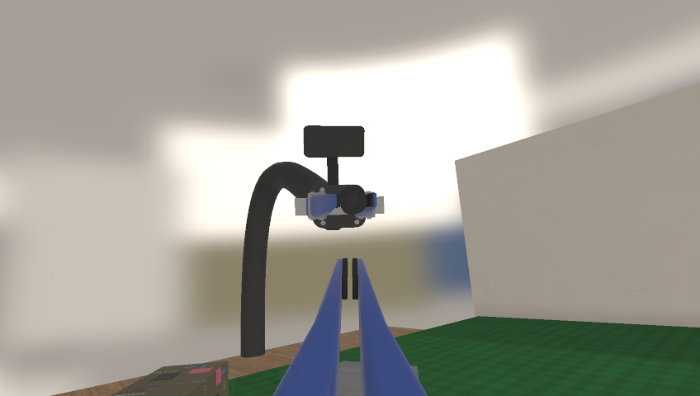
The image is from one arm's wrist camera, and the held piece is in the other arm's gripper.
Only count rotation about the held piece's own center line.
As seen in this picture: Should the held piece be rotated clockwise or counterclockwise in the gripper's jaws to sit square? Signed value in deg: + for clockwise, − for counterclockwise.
18
